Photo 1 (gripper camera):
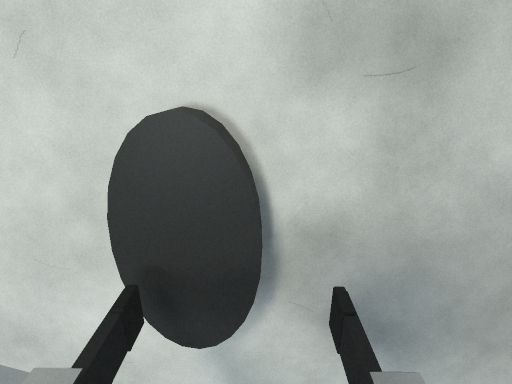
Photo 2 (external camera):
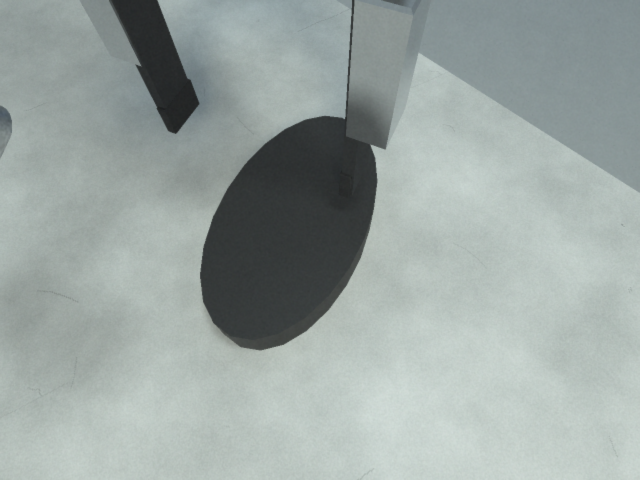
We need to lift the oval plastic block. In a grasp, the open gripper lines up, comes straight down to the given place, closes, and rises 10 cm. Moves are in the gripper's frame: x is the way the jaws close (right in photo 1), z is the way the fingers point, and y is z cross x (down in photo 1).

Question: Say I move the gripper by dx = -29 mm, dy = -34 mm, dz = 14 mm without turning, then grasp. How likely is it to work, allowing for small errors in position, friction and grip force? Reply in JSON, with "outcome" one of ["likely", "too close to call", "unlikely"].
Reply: {"outcome": "too close to call"}

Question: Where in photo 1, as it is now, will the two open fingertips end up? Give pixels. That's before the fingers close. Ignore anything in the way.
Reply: (81, 222) and (267, 224)

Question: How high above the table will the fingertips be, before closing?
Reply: 22 mm

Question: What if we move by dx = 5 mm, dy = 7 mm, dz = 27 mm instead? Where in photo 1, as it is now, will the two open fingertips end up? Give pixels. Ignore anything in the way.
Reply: (171, 280) and (327, 281)

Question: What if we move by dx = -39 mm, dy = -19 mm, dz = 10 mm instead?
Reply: (62, 255) and (246, 257)

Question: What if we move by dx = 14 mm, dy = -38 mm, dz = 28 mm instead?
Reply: (181, 204) and (353, 206)
